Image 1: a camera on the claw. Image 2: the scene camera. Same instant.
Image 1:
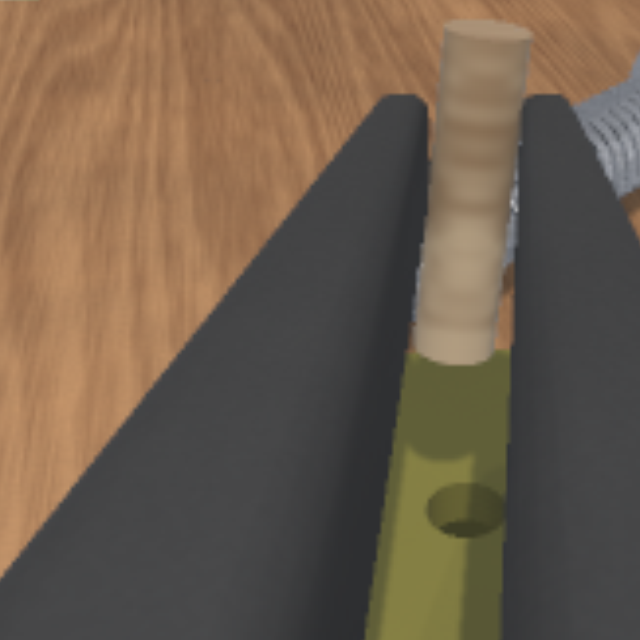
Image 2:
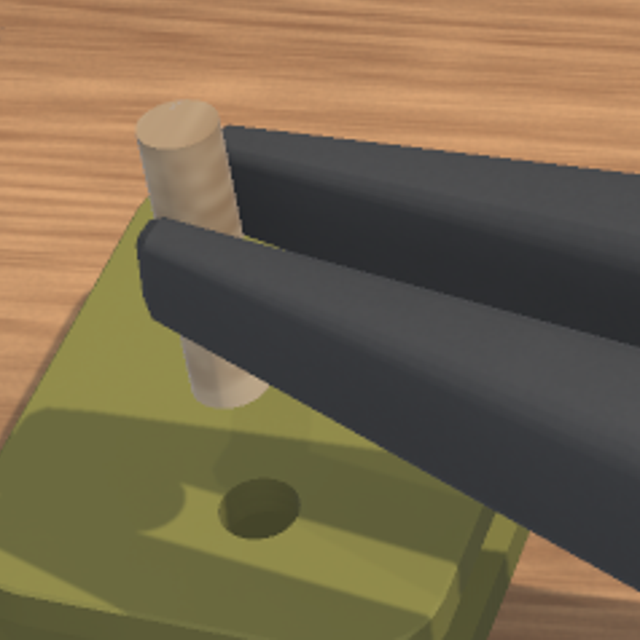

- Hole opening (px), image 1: (466, 509)
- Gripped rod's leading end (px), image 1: (454, 345)
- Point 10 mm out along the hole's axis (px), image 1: (468, 434)
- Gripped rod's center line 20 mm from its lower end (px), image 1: (474, 160)
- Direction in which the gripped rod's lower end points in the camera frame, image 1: [-0.11, 0.94, 0.31]
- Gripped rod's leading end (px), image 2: (231, 382)
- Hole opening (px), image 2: (259, 508)
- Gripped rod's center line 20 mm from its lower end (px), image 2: (199, 228)
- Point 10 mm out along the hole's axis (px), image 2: (249, 444)
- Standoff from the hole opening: 21.0 mm
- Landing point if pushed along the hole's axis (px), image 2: (252, 519)
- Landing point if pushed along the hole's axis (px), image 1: (450, 508)
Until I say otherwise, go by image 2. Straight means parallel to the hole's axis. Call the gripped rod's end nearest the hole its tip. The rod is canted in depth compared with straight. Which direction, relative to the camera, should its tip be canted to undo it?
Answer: Away from the camera
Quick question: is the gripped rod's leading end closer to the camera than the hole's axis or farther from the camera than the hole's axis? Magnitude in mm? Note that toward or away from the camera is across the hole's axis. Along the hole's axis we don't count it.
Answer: 1.4 mm closer
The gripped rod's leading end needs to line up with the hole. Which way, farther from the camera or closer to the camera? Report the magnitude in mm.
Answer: 1.4 mm farther
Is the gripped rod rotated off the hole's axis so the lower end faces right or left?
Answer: Right
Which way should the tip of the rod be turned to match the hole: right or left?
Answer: Left
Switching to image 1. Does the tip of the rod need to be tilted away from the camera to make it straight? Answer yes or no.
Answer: yes
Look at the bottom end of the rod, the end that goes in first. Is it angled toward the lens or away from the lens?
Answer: toward
